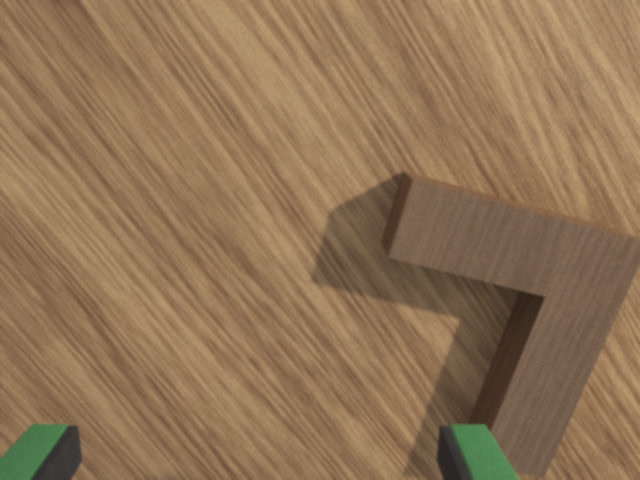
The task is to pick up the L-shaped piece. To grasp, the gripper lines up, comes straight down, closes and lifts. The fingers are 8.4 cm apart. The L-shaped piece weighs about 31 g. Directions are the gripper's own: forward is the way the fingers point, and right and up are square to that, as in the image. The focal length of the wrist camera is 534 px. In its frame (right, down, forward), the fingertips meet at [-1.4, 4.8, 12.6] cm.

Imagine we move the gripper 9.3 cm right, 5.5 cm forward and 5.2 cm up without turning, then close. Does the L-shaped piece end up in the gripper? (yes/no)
no
